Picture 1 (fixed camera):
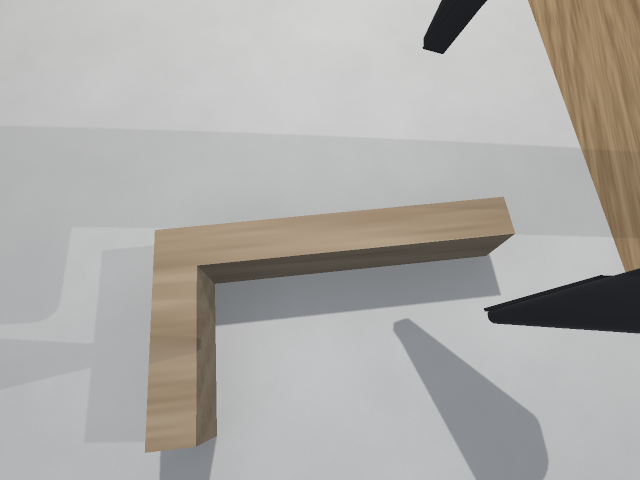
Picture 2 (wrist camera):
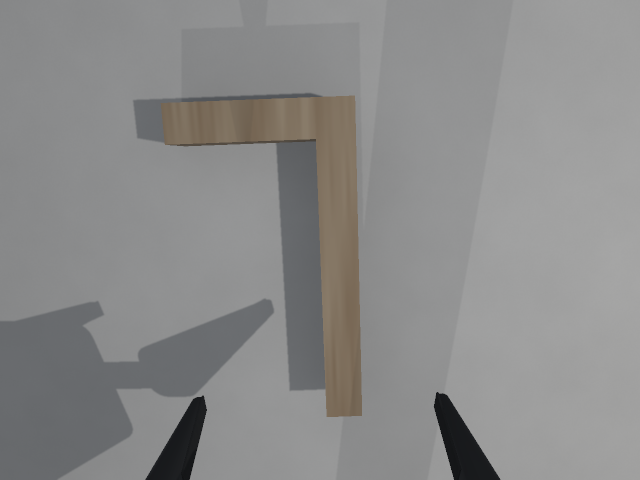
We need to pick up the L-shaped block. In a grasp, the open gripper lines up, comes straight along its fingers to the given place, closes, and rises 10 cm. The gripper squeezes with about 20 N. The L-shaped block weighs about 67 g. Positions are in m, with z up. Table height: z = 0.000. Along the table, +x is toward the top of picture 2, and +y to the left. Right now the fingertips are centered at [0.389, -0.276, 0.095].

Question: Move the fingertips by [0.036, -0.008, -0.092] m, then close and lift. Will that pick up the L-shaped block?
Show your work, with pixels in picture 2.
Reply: Open fingertips: [261, 240] and [406, 238]
Their height above the table: 0.003 m
Way in: clear.
The fingers overlap it by 0.029 m from their tips.
Width at the pads: 0.017 m
Once gripped, the pads press on it head-on.
Weight: about 67 g
Center of mass: [310, 220]
The pads can hold that.
Answer: Yes.

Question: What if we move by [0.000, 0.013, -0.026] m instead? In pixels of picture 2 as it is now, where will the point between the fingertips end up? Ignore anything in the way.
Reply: [286, 363]

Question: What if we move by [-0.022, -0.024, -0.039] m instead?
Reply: [377, 398]

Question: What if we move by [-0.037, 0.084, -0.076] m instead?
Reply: [153, 385]

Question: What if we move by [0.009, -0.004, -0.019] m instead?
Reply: [330, 350]

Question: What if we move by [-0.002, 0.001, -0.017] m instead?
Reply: [316, 380]

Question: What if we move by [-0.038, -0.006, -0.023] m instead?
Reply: [335, 458]

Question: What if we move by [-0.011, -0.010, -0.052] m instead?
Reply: [342, 360]
